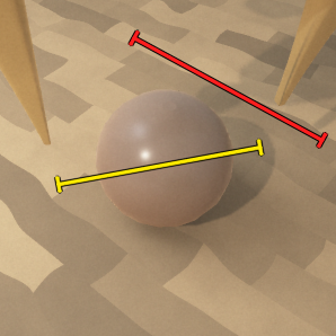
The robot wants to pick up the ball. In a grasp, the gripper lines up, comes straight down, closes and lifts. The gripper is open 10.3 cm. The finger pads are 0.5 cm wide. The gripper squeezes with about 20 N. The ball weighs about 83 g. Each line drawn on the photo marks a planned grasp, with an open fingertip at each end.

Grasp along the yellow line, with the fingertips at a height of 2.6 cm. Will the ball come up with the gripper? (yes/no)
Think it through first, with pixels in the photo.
Open fingertips: (58, 184) and (260, 147)
Way in: clear.
The fingers overlap it by 3.8 cm from their tips.
Width at the pads: 6.4 cm
Once gripped, the pads press on it head-on.
Weight: about 83 g
Center of mass: (163, 158), 0.1 cm horizontally from the middle of where it's gripped
The pads can hold that.
Answer: yes
